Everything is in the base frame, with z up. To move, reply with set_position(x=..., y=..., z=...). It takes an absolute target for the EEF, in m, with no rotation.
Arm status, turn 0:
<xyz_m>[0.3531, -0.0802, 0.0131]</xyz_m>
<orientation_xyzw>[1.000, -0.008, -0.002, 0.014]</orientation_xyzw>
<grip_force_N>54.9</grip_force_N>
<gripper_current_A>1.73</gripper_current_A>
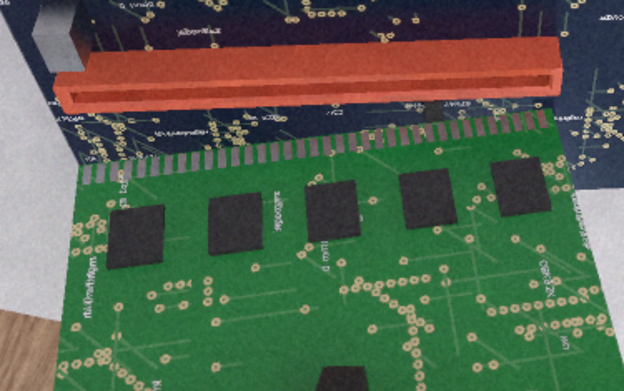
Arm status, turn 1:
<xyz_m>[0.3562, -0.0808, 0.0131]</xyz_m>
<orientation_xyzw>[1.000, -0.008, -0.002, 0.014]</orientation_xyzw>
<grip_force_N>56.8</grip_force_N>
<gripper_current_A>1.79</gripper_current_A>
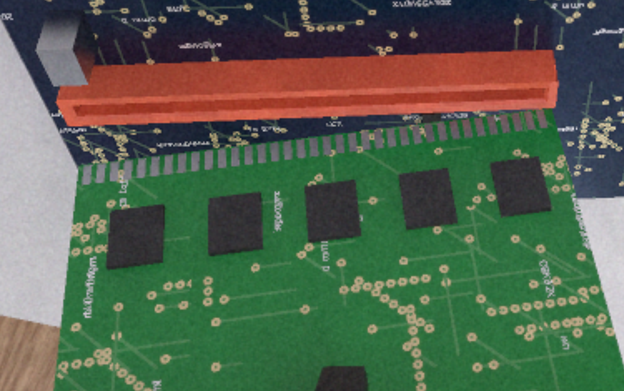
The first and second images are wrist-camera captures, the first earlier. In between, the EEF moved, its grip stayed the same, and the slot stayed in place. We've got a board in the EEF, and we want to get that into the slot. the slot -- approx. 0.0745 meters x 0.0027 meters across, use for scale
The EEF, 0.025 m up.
set_position(x=0.3562, y=-0.0808, z=0.0381)
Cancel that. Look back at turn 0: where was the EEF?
[0.3531, -0.0802, 0.0131]
